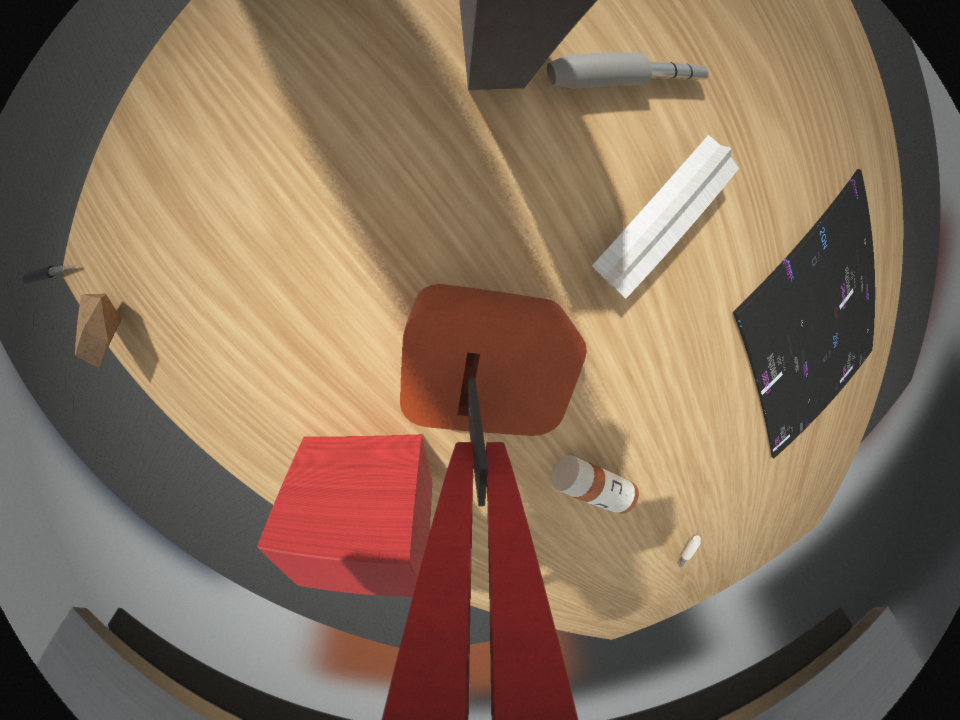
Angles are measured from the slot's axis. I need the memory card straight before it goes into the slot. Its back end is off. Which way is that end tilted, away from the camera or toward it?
Away from the camera.

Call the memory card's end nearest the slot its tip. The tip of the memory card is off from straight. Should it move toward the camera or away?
away

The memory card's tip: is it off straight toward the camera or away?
Toward, by 11°.

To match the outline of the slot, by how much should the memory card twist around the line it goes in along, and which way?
Clockwise, 9°.

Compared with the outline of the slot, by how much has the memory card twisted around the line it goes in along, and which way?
Anticlockwise, 9°.

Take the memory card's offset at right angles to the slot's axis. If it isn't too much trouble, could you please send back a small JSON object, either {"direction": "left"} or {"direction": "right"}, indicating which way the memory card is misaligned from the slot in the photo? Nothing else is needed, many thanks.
{"direction": "right"}

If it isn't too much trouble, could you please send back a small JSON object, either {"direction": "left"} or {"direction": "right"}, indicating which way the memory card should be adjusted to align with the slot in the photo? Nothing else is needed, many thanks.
{"direction": "left"}

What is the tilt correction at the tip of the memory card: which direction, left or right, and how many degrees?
Right, 3°

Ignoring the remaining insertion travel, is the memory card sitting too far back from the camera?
Yes.

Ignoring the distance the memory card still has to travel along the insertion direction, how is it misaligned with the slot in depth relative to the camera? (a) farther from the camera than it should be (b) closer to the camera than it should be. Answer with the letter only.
a
